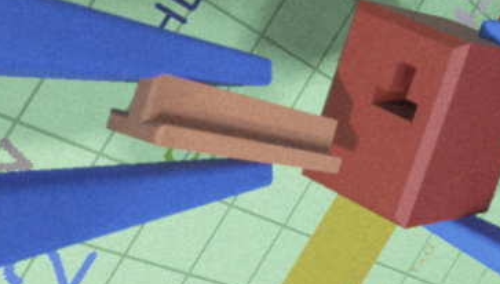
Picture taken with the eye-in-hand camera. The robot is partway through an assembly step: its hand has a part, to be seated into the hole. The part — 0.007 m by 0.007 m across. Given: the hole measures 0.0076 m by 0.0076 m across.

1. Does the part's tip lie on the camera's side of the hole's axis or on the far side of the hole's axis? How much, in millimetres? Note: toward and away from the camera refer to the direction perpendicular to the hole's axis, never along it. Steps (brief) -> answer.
Tip at [324, 143], hole at [399, 88]
Gap along the axis ≈ 9.5 mm
Pushed straight in, it lands at [361, 141]
Its miss has a component of 37.0 px away from the camera
Scale that way ≈ 5.74 px/mm
Offset = 37.0 / 5.74 = 6.4 mm
Final answer: 6.4 mm to the far side
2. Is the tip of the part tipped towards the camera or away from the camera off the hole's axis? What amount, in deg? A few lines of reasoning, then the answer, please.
Tip at [324, 143]
30 mm back along its center line: [196, 115]
If it were straight, that would be at [165, 148]
The difference has a component of 26.8 px towards the camera
At about 6.83 px/mm, that's 26.8 / 6.83 = 3.9 mm
Its rear end leans asin(3.9 / 30) = 7° that way, so its tip points away from the camera
Final answer: 7 degrees away
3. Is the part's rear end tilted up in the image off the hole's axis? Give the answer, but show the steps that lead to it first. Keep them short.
Tip at [324, 143]
30 mm back along its center line: [196, 115]
If it were straight, that would be at [165, 148]
The difference has a component of 33.4 px up in the image
At about 9.1 px/mm, that's 33.4 / 9.1 = 3.7 mm
Its rear end leans asin(3.7 / 30) = 7° that way, so its tip points down in the image
Final answer: Yes
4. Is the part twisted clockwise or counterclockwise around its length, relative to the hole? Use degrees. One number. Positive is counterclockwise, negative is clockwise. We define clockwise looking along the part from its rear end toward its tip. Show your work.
Across its tip, its midline runs from [318, 163] to [330, 122]
Matched to the hole, that would run from [316, 162] to [333, 123]
So it's rolled about 8° counterclockwise
Final answer: 8
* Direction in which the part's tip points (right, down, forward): [0.33, 0.12, 0.94]
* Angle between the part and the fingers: 8 degrees
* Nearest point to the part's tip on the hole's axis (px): [364, 86]
